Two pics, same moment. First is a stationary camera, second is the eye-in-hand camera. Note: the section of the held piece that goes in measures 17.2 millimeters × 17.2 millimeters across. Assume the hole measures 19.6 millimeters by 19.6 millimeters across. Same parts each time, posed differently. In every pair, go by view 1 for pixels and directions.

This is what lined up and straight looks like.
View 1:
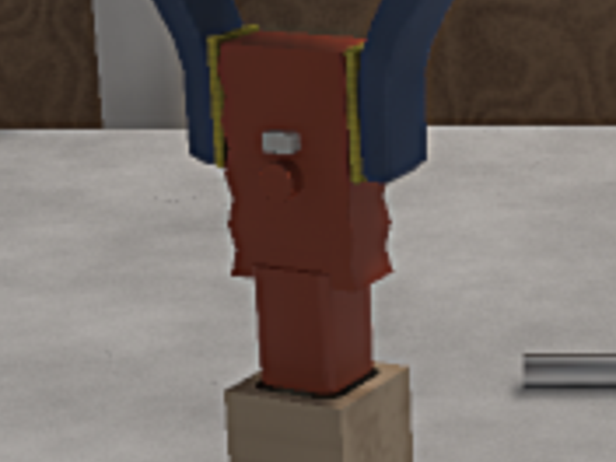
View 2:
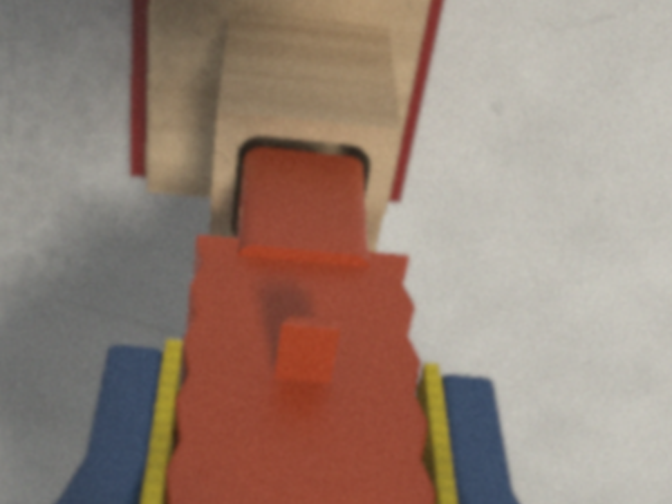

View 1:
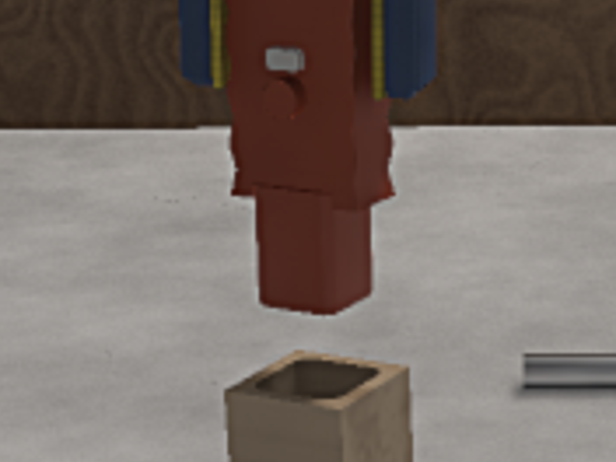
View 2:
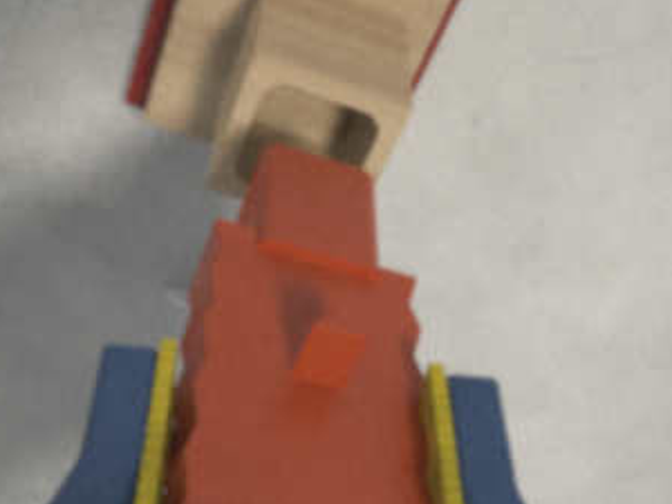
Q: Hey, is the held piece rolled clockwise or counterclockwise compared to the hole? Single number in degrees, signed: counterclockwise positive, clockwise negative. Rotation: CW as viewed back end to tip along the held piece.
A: 0.8

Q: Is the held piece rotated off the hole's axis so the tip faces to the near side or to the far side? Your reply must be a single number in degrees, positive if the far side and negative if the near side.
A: 0.2
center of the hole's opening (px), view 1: [317, 378]
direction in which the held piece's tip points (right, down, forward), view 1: [0.00, 0.95, 0.31]

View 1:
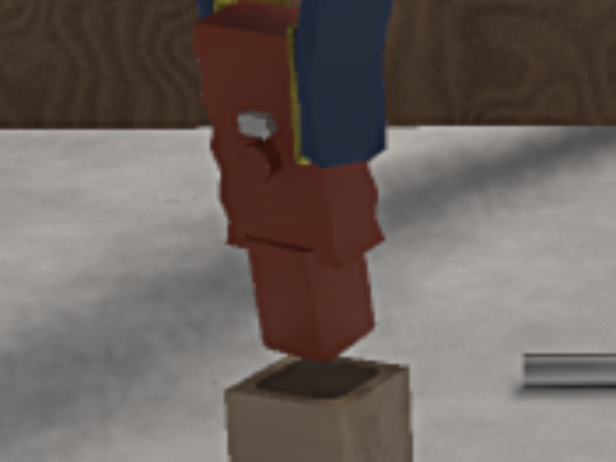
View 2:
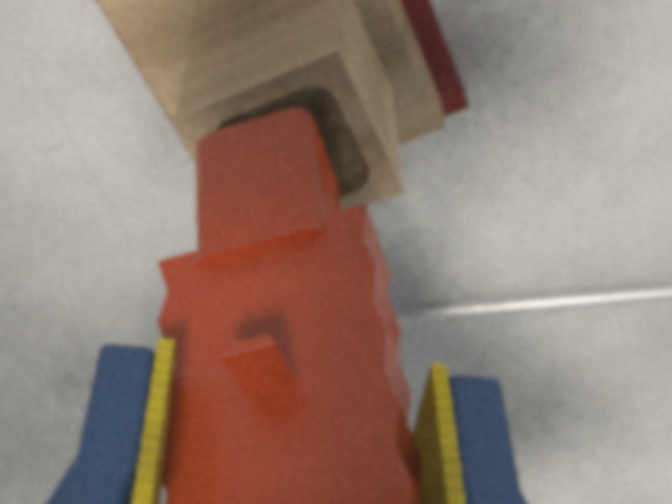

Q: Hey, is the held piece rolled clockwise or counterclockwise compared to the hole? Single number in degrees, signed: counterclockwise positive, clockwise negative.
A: -7.4

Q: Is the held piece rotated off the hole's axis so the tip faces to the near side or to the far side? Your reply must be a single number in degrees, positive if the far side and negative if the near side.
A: 8.9
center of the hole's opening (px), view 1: [317, 378]
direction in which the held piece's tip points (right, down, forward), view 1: [0.08, 0.89, 0.45]
